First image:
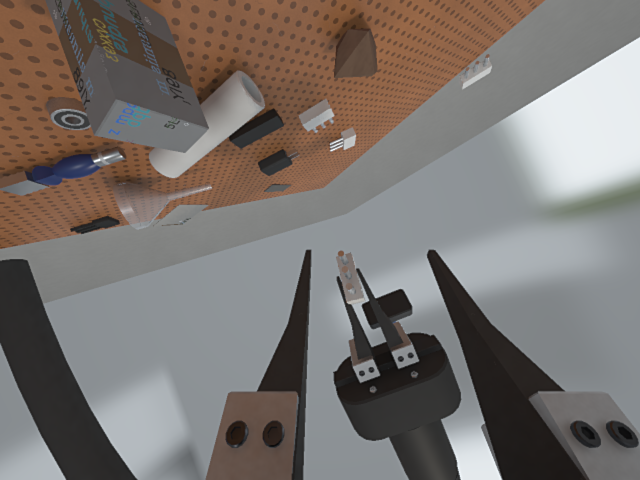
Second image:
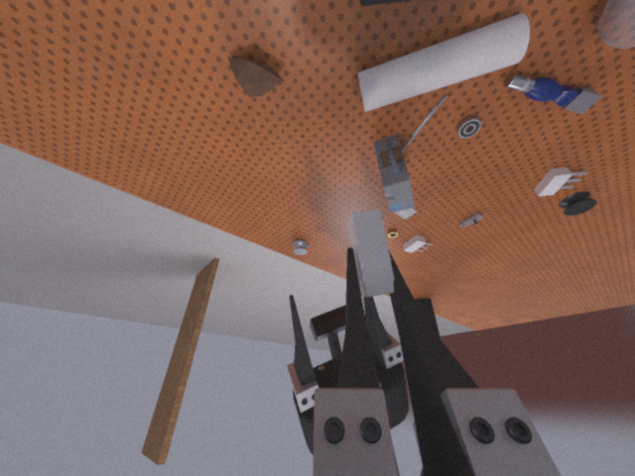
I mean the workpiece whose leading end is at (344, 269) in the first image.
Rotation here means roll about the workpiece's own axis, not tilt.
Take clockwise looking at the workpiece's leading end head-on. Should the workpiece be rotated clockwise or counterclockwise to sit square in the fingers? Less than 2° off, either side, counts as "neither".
counterclockwise
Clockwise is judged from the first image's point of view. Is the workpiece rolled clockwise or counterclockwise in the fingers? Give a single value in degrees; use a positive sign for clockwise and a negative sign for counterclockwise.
7.6
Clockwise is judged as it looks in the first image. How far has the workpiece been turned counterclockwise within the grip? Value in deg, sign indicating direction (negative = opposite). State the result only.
-7.6
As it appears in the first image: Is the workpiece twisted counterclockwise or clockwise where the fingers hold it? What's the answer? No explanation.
clockwise
